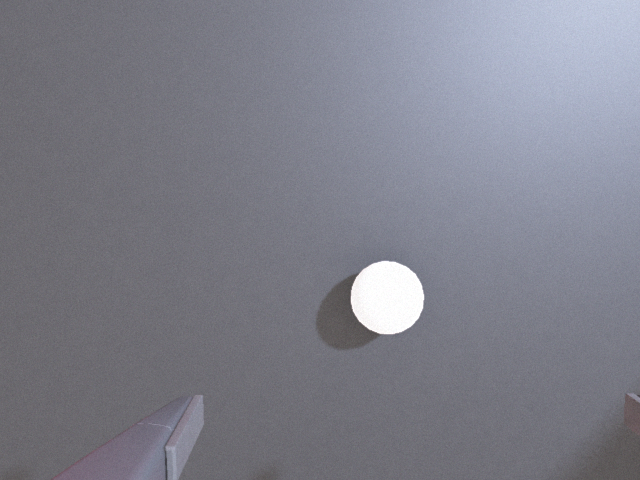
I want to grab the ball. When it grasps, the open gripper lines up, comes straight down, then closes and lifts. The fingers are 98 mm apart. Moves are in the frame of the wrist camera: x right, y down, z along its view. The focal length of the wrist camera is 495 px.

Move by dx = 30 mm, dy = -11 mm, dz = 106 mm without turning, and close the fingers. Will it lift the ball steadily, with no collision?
Yes.
